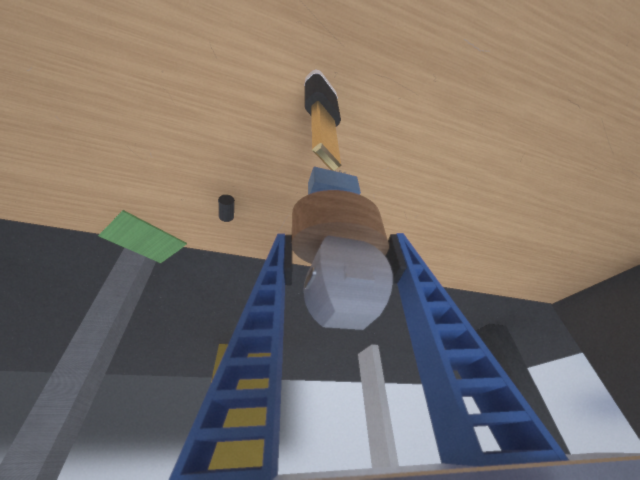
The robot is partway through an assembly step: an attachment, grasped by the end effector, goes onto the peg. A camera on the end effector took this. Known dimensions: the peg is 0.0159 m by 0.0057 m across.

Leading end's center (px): (332, 180)
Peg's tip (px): (327, 159)
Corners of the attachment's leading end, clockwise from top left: (313, 165), (357, 176), (349, 193), (307, 184)
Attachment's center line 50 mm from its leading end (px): (345, 279)
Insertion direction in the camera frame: [-0.03, -0.77, 0.64]
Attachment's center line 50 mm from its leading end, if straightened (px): (342, 278)
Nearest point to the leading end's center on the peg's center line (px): (328, 175)
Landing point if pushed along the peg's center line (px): (330, 164)
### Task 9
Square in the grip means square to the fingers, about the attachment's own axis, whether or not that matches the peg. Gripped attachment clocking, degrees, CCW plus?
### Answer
-14°
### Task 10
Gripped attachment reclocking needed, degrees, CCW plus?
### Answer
+14°
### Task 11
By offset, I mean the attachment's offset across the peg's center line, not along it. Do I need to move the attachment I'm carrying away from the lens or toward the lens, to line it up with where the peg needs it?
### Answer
I need to move it toward the lens.
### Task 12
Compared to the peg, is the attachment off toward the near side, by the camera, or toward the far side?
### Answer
Toward the far side, 2.8 mm.
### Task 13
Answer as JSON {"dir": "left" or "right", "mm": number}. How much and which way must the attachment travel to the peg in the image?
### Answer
{"dir": "left", "mm": 1.4}
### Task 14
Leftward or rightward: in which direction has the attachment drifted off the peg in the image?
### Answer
Rightward
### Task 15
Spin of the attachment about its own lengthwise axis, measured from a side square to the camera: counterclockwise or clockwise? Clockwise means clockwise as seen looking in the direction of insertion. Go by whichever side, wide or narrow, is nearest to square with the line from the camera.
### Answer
Clockwise
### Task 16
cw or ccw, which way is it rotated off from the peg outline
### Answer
ccw
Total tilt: 1°
